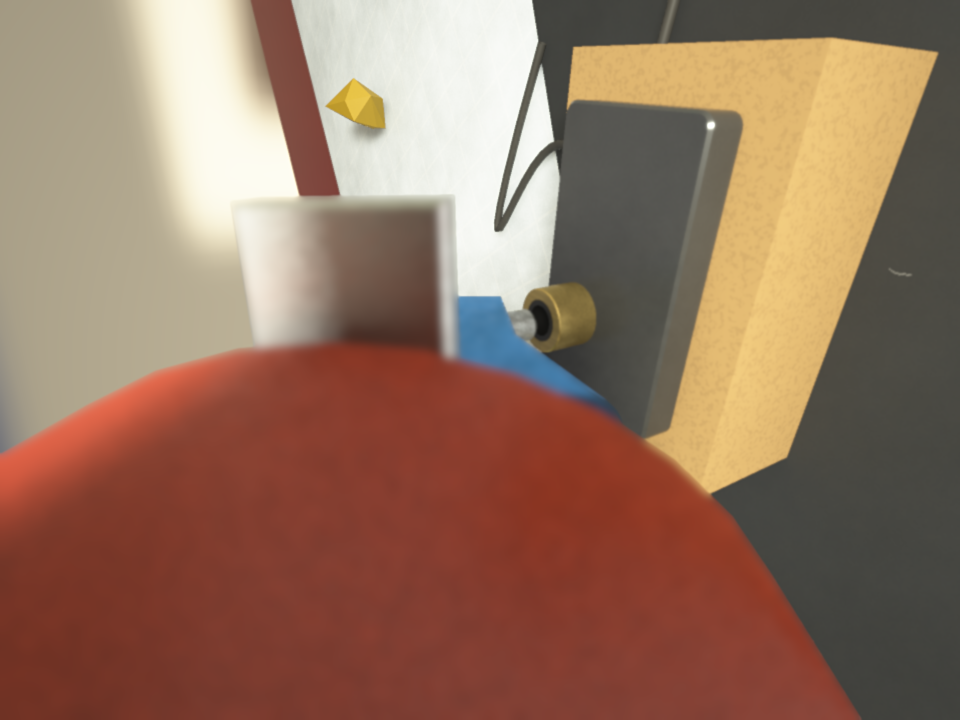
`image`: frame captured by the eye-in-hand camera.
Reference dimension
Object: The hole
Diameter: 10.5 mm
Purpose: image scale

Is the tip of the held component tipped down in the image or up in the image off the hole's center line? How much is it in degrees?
2° down

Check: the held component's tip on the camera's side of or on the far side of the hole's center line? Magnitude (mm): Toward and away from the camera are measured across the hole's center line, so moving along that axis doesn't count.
2.0 mm to the camera's side

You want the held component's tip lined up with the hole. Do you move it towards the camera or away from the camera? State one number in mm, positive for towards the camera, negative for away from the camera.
-2.0
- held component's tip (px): (530, 323)
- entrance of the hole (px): (539, 320)
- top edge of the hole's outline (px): (536, 305)
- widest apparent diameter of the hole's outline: 31 px
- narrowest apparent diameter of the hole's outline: 18 px
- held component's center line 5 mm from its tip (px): (517, 326)
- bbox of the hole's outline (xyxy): [530, 305, 549, 336]
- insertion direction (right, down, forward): [0.86, -0.20, 0.47]
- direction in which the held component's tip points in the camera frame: [0.88, -0.17, 0.44]

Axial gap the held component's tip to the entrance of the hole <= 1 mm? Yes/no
no
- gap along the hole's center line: 5.3 mm
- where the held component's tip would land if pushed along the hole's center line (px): (543, 321)
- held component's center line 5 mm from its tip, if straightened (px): (517, 326)
